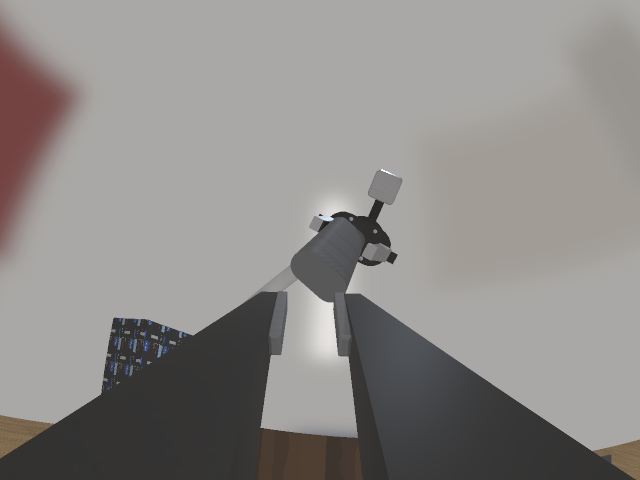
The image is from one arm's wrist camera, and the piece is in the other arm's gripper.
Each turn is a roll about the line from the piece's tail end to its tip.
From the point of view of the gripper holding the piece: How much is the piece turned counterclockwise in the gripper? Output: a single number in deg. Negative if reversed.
16
